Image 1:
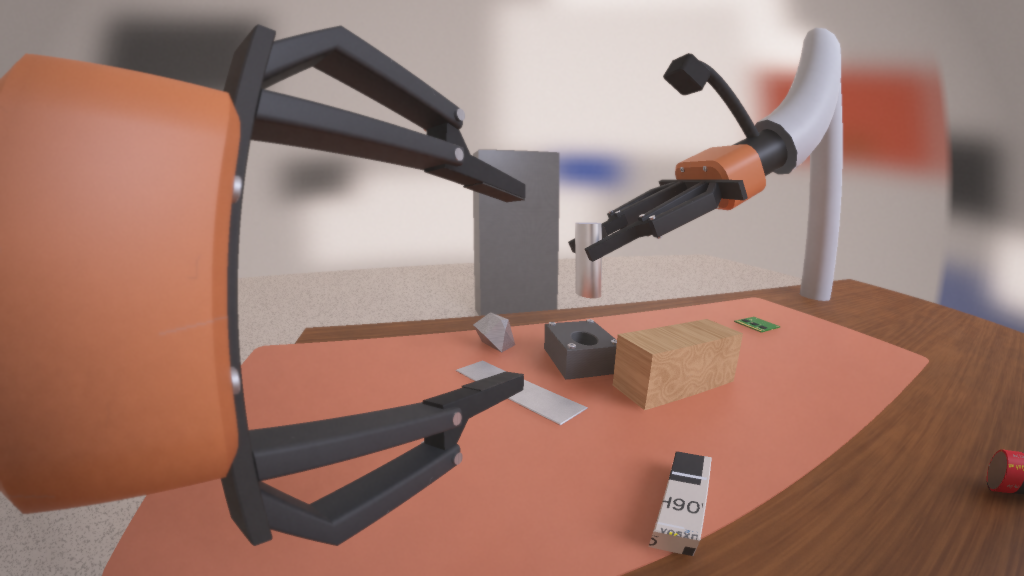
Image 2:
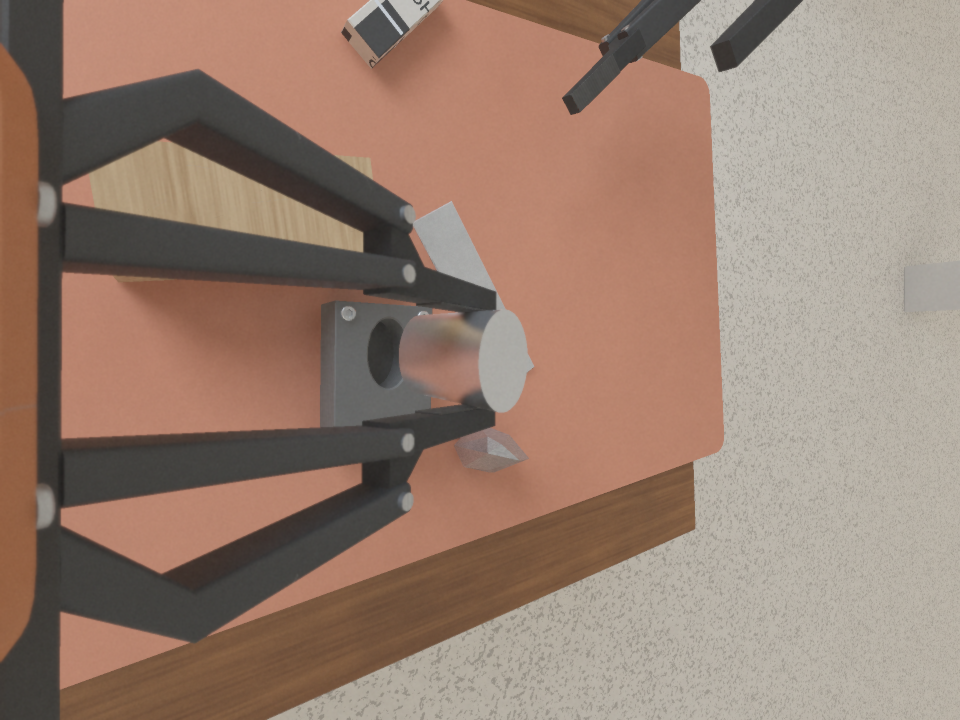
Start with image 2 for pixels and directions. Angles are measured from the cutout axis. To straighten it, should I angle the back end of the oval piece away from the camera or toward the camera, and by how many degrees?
Toward the camera, 2 degrees

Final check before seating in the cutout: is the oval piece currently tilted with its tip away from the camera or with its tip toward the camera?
It is tilted with its tip 2° toward the camera.

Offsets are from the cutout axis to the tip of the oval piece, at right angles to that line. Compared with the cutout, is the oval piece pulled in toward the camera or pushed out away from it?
Pulled in

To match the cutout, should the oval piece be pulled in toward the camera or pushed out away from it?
Pushed out
